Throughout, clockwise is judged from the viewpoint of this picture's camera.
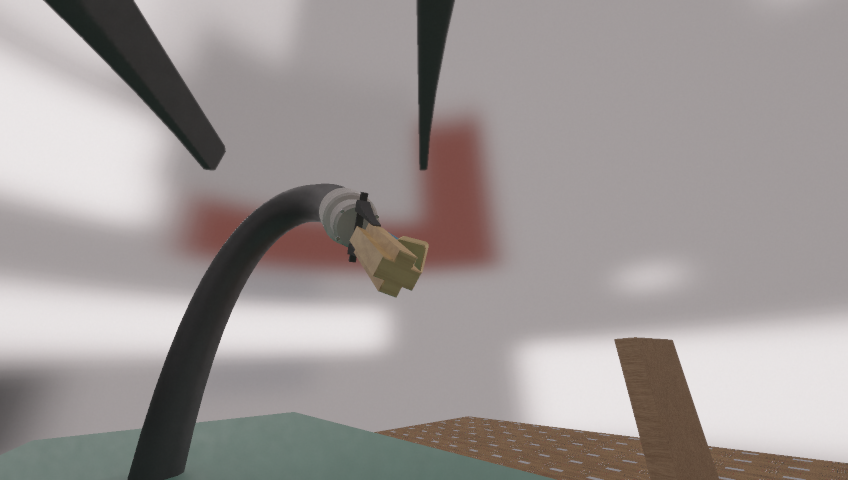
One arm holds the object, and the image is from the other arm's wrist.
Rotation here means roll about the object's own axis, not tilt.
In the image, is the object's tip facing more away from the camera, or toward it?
Toward
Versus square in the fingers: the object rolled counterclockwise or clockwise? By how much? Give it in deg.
Clockwise, 17.1°
